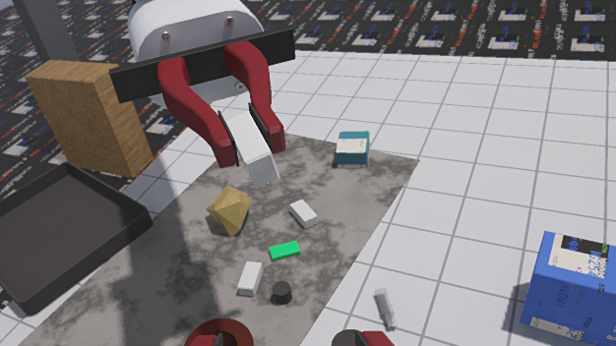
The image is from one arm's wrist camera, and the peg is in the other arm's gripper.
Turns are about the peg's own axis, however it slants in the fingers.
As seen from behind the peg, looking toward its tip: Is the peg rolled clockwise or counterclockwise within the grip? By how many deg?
10° clockwise

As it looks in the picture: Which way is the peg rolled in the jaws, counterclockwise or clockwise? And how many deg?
10° counterclockwise

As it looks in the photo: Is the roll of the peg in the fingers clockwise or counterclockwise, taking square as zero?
Counterclockwise

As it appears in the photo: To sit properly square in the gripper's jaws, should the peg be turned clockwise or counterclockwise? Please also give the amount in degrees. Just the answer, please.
10° clockwise
